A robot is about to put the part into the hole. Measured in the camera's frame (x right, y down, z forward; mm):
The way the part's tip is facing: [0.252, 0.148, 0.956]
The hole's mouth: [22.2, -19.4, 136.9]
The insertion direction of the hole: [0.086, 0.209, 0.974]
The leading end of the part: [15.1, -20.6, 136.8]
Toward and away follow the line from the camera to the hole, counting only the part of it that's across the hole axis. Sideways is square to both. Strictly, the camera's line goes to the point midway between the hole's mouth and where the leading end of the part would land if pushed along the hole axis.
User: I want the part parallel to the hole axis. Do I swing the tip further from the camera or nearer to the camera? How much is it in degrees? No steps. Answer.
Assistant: 5° nearer
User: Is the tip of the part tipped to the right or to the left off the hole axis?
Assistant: Right
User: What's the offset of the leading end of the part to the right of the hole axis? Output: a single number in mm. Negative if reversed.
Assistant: -7.1
